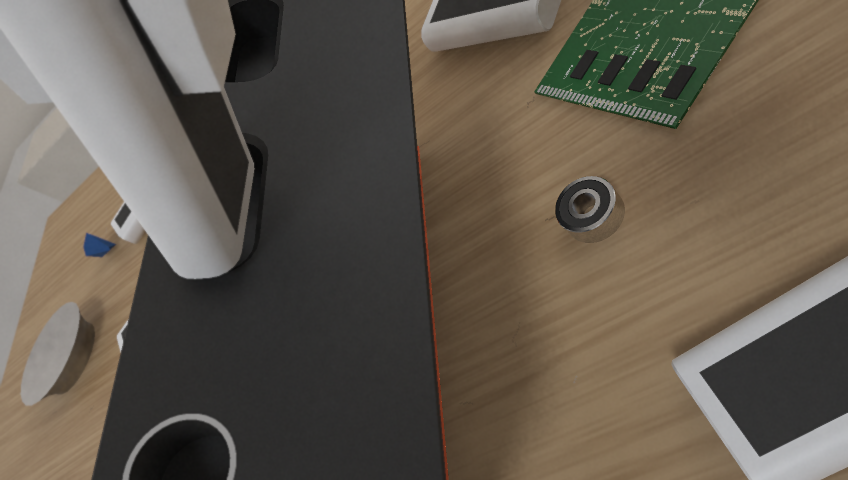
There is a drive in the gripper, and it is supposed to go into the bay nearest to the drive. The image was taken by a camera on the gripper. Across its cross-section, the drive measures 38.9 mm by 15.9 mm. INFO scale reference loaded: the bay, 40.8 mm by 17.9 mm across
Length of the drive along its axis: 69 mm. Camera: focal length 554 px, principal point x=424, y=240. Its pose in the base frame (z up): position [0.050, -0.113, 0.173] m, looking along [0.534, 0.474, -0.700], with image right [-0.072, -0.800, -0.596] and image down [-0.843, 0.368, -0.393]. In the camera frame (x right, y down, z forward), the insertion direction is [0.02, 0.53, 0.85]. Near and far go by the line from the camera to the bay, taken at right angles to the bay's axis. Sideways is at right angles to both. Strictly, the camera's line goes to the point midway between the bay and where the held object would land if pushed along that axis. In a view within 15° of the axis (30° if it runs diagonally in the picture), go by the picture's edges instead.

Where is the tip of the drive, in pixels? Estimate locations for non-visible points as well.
x=216, y=212
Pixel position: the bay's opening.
x=221, y=198
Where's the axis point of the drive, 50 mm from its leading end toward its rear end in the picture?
x=120, y=28
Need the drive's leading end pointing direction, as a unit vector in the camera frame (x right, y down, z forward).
[0.03, 0.59, 0.81]
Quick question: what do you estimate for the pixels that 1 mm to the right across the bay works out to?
4.1
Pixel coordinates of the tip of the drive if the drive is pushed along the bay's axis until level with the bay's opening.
x=220, y=218
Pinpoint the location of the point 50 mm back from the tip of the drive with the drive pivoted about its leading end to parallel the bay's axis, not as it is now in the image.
x=114, y=40
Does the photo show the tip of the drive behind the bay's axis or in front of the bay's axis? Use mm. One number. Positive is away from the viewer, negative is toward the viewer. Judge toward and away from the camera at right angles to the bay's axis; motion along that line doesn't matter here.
-6
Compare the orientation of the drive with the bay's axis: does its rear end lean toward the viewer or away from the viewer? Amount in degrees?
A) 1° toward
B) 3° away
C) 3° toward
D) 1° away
B
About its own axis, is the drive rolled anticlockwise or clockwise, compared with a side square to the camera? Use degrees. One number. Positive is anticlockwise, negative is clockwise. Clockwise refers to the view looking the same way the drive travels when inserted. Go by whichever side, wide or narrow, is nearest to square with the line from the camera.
-28
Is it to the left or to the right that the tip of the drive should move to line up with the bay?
right
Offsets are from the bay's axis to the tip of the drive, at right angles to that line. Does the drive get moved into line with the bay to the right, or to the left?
right
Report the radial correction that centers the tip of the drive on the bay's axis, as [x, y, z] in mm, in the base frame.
[6.4, 0.3, 0.2]
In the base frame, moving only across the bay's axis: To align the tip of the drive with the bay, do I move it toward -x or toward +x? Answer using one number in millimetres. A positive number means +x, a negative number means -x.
6
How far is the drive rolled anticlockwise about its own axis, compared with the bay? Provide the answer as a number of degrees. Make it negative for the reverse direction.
0
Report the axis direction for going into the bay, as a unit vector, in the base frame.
[0.00, 0.58, -0.82]
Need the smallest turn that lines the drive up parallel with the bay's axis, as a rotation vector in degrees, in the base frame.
[0, -3, -2]
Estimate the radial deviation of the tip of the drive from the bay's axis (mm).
6 mm
